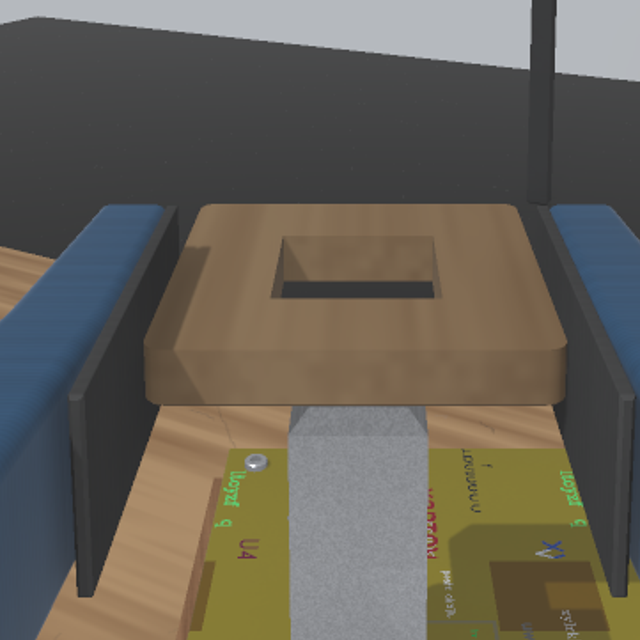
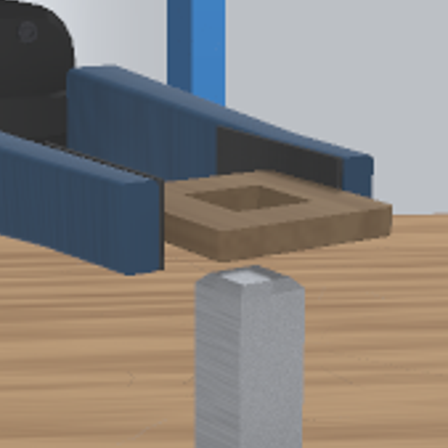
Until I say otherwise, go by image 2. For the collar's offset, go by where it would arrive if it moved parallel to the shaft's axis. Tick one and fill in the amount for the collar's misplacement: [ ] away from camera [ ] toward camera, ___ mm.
Away from camera, 1 mm
